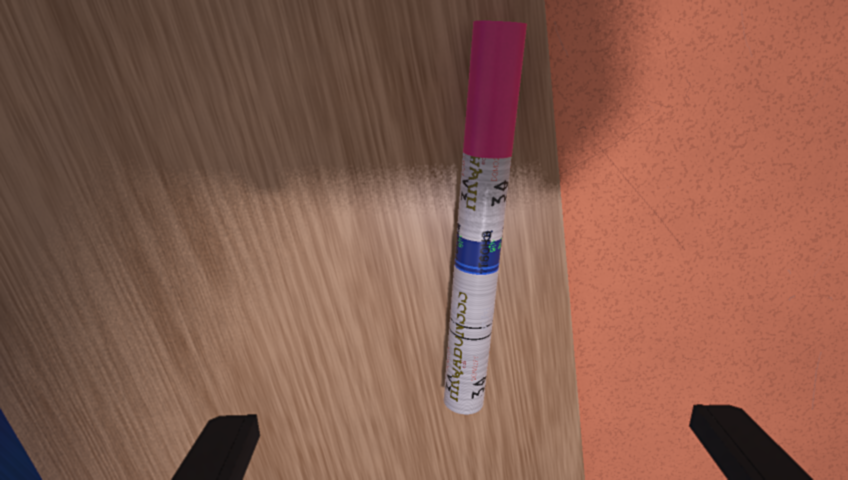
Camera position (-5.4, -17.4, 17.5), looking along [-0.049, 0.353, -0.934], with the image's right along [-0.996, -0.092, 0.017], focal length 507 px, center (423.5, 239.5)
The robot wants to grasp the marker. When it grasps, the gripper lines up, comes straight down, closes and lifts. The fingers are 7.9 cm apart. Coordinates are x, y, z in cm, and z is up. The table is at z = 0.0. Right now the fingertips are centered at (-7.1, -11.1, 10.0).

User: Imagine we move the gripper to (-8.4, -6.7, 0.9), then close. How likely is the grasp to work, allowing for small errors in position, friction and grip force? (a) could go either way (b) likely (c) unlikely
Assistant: a

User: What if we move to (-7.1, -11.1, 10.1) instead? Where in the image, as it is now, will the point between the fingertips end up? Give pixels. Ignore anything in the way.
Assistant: (476, 422)

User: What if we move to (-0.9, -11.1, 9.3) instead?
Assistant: (151, 372)

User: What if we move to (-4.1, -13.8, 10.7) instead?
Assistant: (303, 294)

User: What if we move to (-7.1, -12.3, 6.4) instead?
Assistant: (465, 277)

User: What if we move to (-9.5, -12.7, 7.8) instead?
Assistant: (584, 297)
